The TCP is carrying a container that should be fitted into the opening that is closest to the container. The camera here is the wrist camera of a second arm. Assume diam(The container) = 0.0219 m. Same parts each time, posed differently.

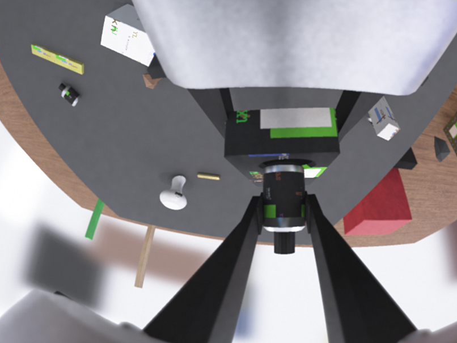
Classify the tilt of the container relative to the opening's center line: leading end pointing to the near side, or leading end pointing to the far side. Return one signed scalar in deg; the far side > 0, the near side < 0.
0

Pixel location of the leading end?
(283, 165)

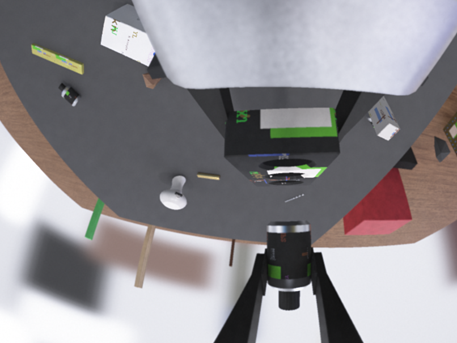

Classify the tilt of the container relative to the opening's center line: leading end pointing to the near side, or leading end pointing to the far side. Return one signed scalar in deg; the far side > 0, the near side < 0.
2

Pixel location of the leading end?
(288, 220)

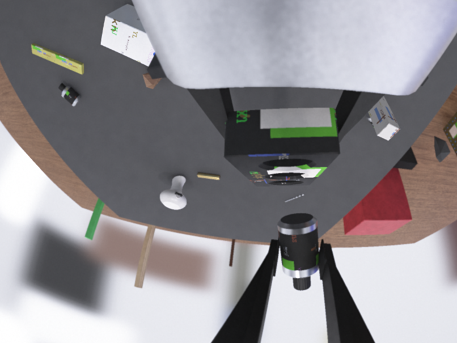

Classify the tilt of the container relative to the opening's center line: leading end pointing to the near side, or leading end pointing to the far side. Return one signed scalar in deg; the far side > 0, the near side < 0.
-17

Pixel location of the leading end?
(296, 218)

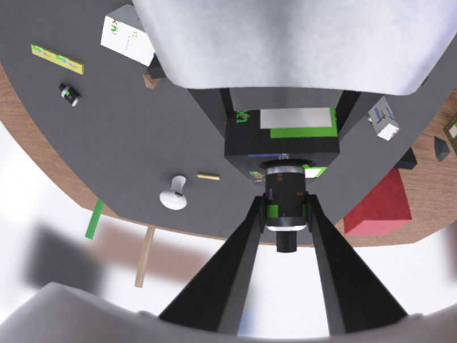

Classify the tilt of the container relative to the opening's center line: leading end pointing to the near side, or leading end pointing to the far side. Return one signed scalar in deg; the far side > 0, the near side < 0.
0

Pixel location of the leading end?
(284, 166)
